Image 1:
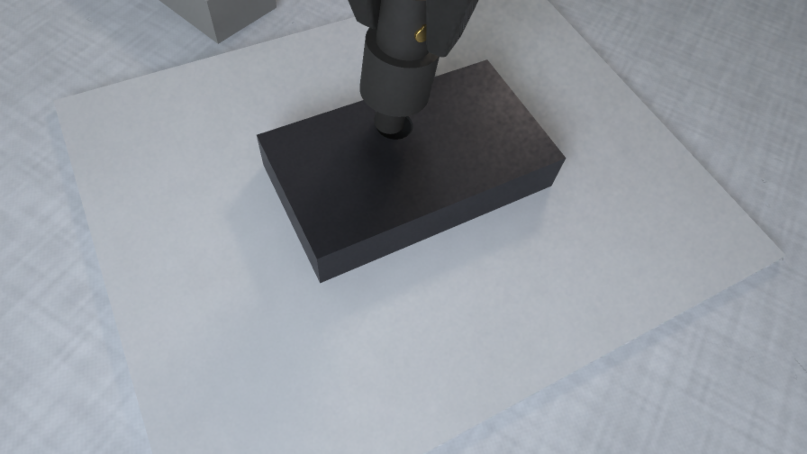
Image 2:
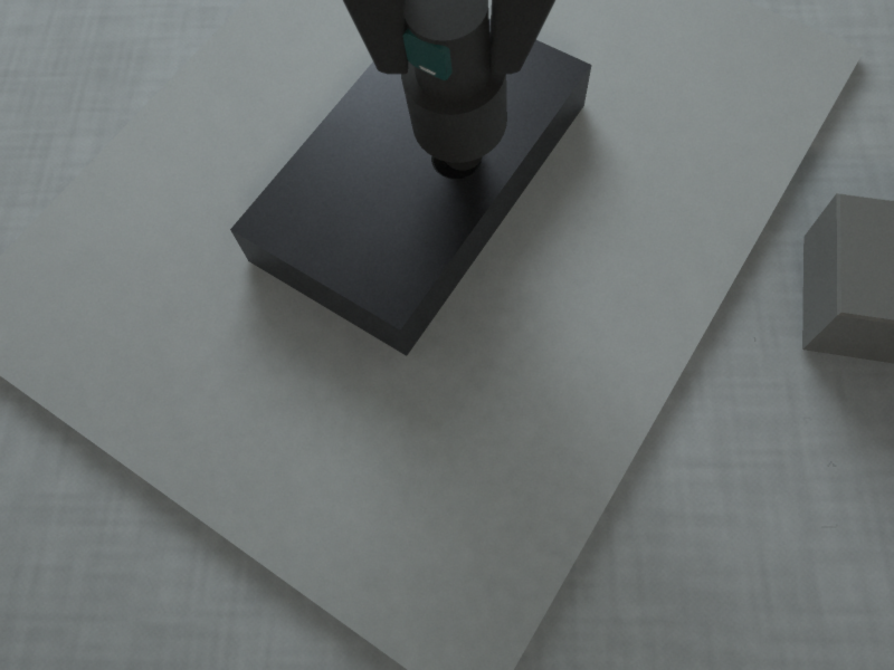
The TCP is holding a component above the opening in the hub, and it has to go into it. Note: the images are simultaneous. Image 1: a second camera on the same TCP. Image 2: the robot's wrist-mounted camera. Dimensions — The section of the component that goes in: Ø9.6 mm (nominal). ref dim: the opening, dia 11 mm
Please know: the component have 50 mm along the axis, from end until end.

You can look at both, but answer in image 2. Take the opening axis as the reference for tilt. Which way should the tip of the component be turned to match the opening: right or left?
Left

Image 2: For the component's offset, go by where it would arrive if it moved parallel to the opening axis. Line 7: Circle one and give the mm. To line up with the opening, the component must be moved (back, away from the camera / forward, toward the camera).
Forward, toward the camera, 0.9 mm

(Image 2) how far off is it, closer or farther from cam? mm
farther, 0.9 mm

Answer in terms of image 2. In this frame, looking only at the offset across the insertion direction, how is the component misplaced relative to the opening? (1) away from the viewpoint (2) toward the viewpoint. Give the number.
1

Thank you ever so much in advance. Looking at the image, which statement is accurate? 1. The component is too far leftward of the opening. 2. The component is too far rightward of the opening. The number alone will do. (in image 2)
2

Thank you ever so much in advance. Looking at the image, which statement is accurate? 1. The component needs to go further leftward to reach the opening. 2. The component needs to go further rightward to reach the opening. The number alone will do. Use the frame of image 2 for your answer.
1

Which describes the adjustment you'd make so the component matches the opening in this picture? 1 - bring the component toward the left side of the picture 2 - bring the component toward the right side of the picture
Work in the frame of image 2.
1

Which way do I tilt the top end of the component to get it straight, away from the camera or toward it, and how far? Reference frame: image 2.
Away from the camera, 5 degrees
